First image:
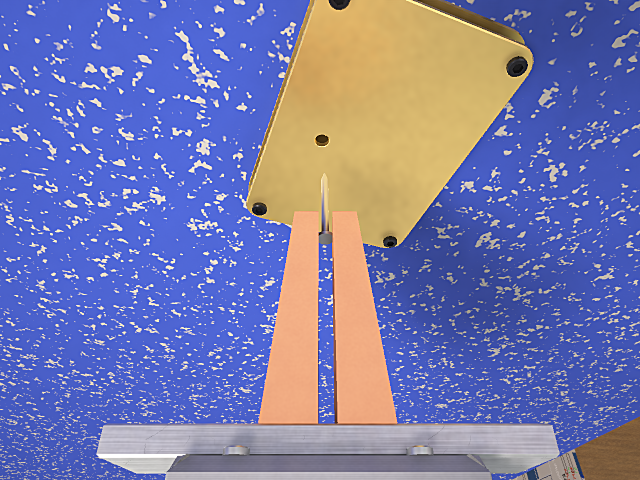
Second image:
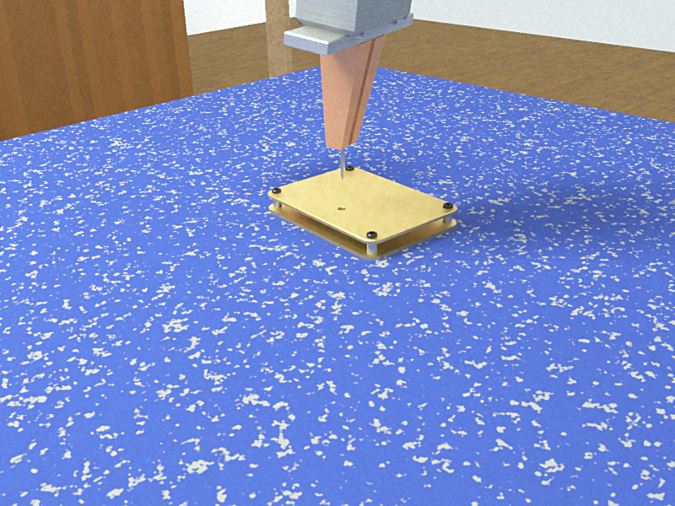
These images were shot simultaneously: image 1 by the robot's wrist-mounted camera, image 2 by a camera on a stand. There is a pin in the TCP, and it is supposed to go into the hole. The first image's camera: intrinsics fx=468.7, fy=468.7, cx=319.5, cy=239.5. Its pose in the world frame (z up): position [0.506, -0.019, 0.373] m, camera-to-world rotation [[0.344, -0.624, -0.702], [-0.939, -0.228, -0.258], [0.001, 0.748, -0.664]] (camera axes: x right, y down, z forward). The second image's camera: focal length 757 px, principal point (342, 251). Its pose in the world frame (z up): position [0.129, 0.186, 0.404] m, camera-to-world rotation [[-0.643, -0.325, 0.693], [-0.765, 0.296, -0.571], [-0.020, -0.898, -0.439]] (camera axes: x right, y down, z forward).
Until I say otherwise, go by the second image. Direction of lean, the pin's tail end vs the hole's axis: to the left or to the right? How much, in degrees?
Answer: 2° right
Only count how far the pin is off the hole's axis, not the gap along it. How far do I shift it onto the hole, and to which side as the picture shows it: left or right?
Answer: 0.7 mm to the left
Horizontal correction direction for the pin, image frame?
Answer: left
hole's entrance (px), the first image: (322, 140)
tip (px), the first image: (324, 172)
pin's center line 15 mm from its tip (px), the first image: (325, 208)
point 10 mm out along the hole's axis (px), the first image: (322, 160)
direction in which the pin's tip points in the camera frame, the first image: [0.00, -0.77, 0.64]
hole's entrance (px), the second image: (341, 208)
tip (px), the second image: (342, 181)
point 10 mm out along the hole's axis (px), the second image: (341, 191)
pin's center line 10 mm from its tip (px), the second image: (342, 163)
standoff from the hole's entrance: 15.6 mm
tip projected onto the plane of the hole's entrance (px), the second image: (343, 208)
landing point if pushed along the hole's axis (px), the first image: (324, 142)
